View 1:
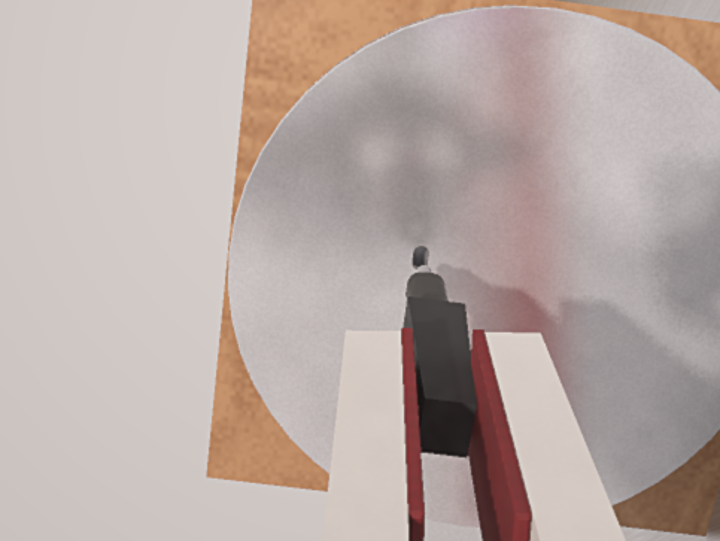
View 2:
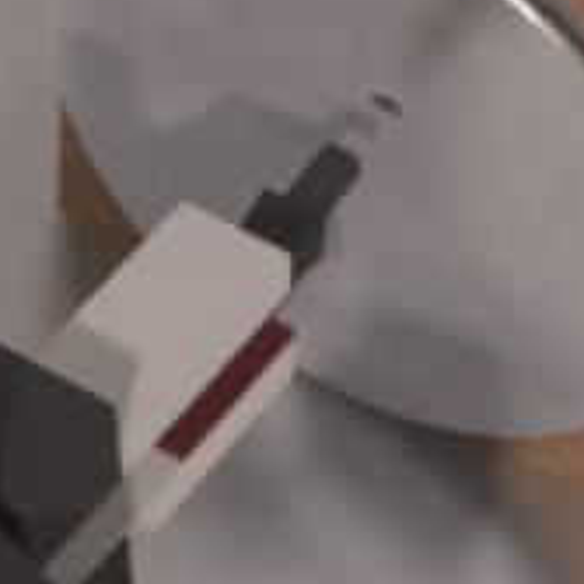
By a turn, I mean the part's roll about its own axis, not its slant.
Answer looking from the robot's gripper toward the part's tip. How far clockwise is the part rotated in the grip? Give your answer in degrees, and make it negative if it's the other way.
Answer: +7.1

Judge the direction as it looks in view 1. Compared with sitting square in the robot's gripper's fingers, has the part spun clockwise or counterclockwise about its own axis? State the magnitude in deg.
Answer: 7.1° clockwise
